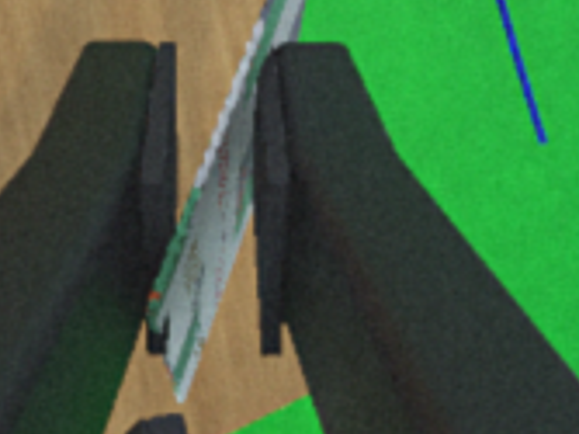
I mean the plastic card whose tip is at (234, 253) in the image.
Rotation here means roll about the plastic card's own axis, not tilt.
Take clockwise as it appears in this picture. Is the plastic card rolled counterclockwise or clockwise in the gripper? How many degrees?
clockwise, 20°
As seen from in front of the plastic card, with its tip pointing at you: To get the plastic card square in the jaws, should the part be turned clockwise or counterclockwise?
clockwise
